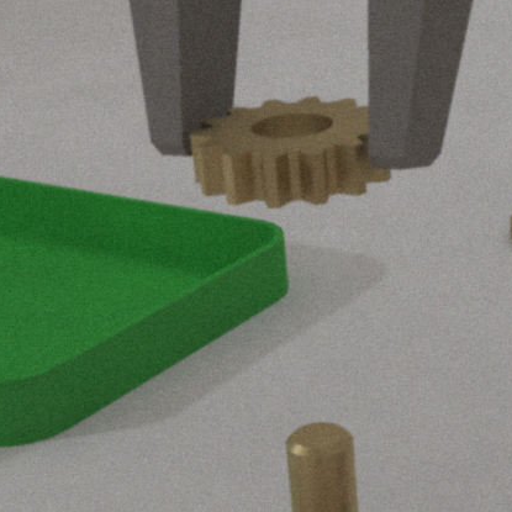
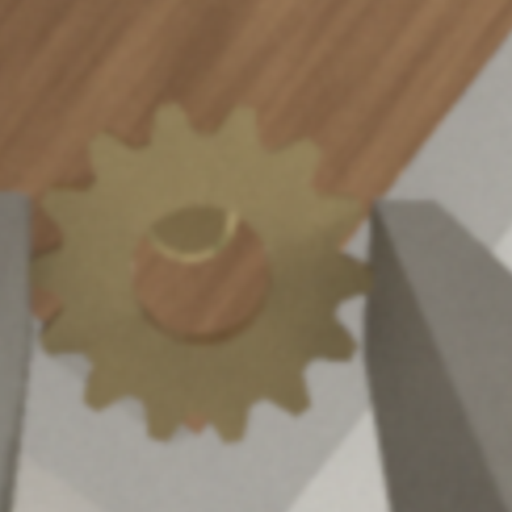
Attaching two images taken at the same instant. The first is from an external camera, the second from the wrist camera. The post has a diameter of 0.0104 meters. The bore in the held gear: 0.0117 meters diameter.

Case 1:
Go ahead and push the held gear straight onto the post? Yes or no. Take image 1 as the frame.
Yes. It's lined up and straight, so slide it straight on.
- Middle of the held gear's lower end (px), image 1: (296, 173)
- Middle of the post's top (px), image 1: (318, 434)
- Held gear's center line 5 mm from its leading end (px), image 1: (293, 139)
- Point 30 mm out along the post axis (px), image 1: (303, 251)
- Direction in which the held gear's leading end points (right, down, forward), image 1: [0.07, 0.92, 0.38]
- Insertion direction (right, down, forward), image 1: [0.06, 0.93, 0.37]
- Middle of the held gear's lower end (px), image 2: (199, 266)
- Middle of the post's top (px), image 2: (189, 215)
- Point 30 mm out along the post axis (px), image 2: (194, 249)
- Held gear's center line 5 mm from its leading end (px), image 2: (200, 273)
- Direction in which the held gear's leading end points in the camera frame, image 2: [-0.03, -0.13, 0.99]
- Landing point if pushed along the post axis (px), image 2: (191, 215)
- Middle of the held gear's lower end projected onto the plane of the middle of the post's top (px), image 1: (317, 434)
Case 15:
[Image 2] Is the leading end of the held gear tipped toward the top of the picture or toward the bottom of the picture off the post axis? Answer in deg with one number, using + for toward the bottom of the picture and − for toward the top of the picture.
1
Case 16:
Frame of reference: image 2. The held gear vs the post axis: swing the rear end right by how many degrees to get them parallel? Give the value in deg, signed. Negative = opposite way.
0
